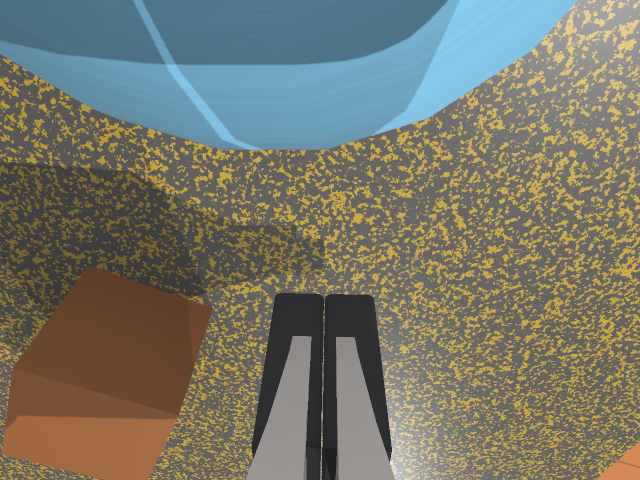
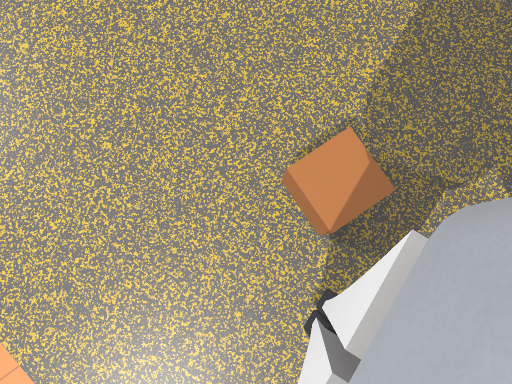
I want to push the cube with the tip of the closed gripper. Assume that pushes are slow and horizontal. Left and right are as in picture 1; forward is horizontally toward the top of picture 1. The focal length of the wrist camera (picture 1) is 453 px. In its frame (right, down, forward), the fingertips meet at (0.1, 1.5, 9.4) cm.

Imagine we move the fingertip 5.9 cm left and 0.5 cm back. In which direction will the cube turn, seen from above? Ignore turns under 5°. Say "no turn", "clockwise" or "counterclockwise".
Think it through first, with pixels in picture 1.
The push goes from (324, 312) to (50, 324).
In picture 1, it goes mostly left.
The center of mass is at (115, 375). Projected to the push's height, it's at (110, 385).
The push's line passes above the center of mass.
Pushing left, above the center of mass, turns it counterclockwise.
Answer: counterclockwise

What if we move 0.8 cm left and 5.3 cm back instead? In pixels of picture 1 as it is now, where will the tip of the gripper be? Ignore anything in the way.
(293, 457)
